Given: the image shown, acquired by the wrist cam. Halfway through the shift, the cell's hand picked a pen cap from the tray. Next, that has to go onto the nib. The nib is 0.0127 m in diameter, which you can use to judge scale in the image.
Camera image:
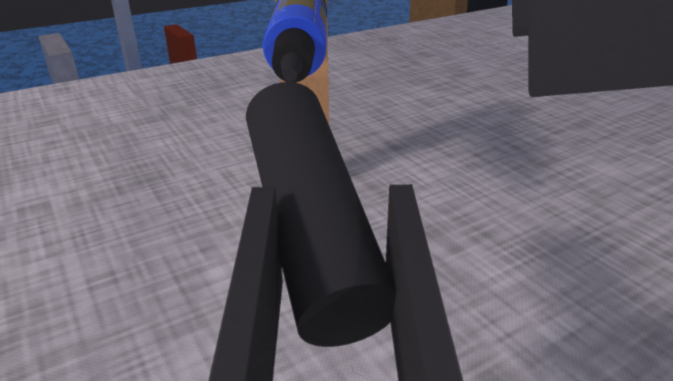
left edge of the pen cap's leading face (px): (245, 112)
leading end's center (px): (283, 113)
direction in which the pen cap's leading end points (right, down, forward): [-0.26, -0.69, 0.68]
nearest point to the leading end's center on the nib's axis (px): (283, 111)
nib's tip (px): (289, 74)
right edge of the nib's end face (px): (296, 76)
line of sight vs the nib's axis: 19°
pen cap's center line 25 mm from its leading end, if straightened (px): (274, 164)

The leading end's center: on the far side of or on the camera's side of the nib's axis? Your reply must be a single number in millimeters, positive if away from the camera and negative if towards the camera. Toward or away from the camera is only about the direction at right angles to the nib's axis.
0
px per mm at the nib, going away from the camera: 3.6
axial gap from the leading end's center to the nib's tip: 26 mm

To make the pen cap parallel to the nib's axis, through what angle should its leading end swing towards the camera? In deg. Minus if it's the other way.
-11

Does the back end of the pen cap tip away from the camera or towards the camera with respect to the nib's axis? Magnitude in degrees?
11° away
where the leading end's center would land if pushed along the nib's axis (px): (289, 76)
